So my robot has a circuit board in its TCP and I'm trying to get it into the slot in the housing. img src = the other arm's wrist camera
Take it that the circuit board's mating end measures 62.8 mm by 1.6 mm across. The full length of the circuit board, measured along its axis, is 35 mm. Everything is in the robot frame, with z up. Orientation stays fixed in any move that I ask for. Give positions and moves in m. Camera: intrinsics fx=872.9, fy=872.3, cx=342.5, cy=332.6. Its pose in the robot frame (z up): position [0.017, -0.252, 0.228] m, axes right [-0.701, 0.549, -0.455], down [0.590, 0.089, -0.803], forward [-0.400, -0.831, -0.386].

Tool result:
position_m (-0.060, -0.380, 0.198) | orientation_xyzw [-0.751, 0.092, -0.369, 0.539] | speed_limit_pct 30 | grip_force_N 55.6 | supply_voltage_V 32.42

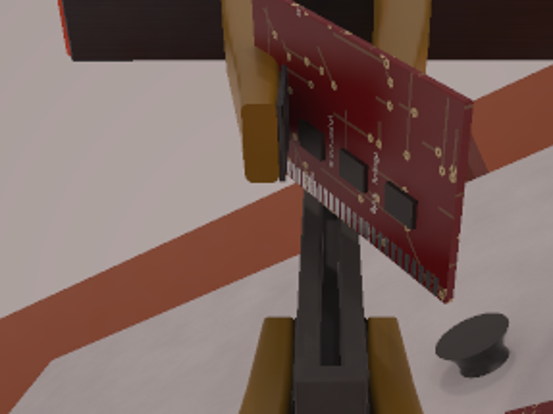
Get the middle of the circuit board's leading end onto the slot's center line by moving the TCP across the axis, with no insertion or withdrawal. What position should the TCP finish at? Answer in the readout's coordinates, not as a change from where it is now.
(-0.052, -0.374, 0.198)
